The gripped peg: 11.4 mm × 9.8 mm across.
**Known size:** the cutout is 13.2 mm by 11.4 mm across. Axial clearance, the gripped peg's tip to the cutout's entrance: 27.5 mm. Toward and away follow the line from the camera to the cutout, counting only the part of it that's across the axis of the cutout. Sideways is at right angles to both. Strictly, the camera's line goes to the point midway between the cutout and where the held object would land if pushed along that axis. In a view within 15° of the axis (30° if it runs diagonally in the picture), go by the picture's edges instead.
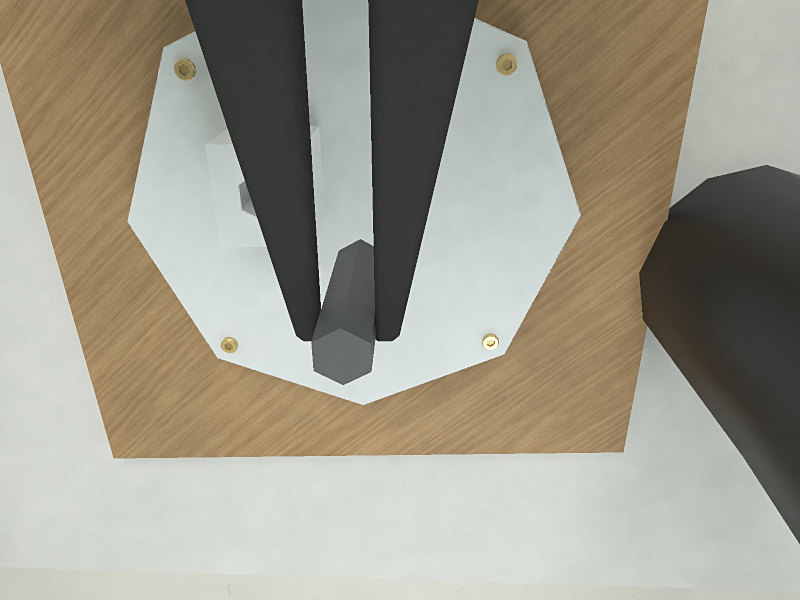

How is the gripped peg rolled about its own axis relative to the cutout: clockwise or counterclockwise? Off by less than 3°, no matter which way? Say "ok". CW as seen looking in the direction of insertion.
ok
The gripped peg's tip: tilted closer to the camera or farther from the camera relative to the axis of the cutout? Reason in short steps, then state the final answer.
If it were straight, the gripped peg would be seen about 23° from end-on
It's seen about 25° from end-on
Its back end leans 25 - 23 = 2° farther from the camera, so its tip points closer to the camera
So: Closer
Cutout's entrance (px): [262, 197]
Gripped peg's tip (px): [361, 262]
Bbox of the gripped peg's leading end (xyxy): [338, 240, 383, 283]
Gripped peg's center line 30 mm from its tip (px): [347, 331]
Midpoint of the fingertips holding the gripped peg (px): [348, 335]
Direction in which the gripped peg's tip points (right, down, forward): [0.03, -0.47, 0.88]
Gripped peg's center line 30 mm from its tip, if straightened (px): [351, 326]
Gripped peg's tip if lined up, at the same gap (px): [236, 232]
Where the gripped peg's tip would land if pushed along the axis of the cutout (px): [367, 223]
